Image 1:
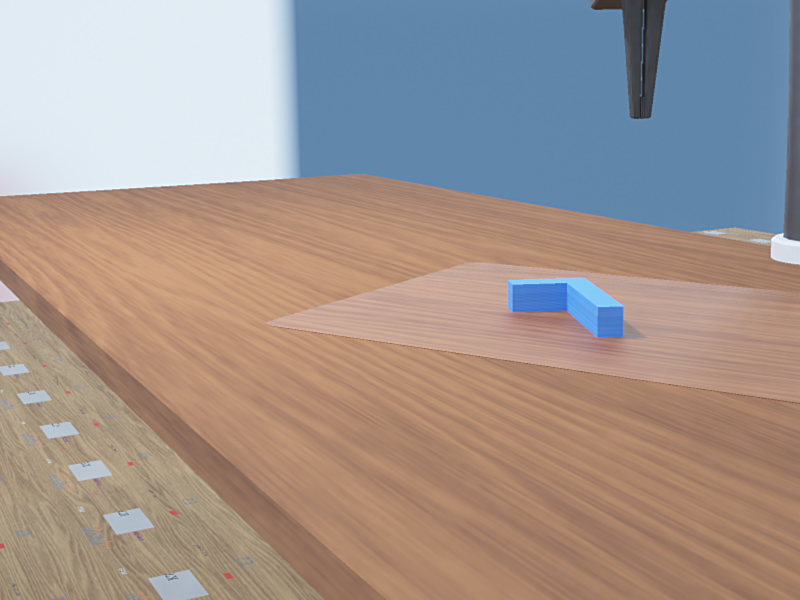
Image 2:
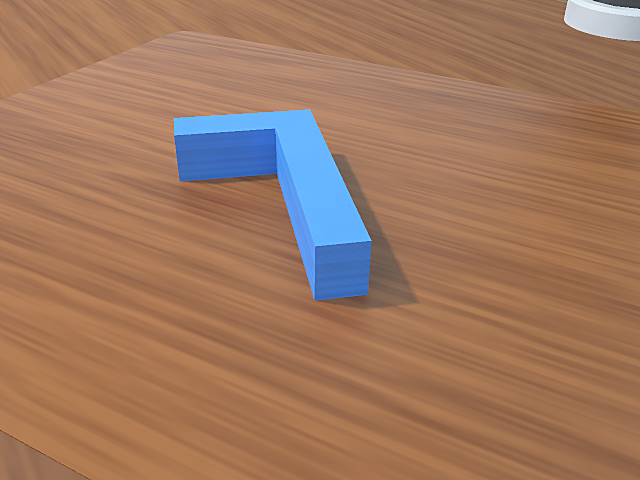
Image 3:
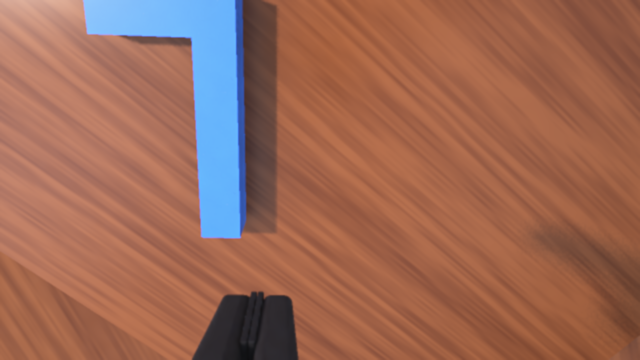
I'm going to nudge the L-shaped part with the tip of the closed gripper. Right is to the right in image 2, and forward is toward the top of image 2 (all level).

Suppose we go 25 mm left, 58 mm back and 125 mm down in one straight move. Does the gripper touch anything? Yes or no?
No
